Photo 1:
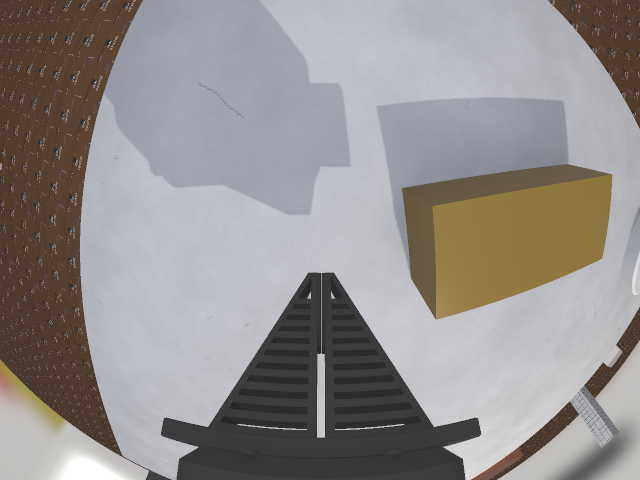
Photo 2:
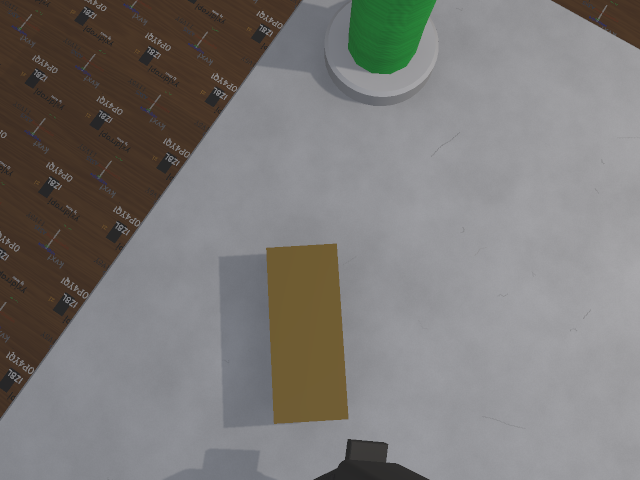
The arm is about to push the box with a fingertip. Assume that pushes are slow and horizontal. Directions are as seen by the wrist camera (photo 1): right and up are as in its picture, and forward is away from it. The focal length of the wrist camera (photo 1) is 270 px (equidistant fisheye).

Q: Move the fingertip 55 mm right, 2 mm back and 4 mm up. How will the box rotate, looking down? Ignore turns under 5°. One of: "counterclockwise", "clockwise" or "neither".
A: neither

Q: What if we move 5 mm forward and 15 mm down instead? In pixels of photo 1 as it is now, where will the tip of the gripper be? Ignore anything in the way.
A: (321, 311)
